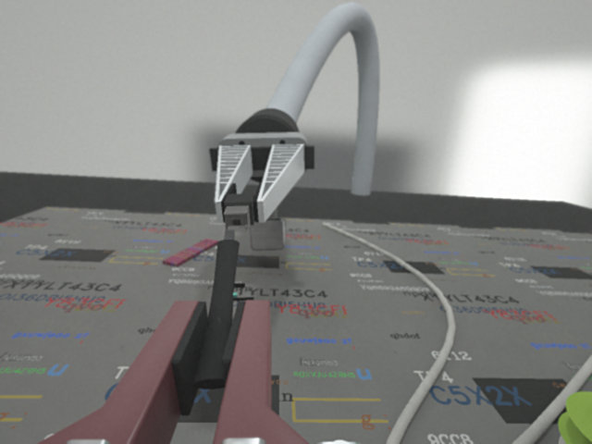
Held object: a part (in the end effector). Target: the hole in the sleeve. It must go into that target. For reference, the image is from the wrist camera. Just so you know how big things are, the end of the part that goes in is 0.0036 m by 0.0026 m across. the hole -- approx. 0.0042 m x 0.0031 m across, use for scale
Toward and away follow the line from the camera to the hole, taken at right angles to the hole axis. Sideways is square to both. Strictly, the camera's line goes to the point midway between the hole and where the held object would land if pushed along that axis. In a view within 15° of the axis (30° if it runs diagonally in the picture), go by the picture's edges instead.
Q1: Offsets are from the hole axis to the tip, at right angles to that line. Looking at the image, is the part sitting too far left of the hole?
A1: Yes

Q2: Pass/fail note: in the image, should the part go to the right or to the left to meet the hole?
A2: To the right

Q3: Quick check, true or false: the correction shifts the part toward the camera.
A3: False

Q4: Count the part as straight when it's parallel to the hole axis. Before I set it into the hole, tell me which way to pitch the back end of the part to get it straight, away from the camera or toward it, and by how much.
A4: Toward the camera by 3°

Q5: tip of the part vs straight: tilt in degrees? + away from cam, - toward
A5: -3°

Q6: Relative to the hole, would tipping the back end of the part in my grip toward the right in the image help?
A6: No

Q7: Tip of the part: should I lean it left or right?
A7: Right.

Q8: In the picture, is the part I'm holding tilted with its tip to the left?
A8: Yes
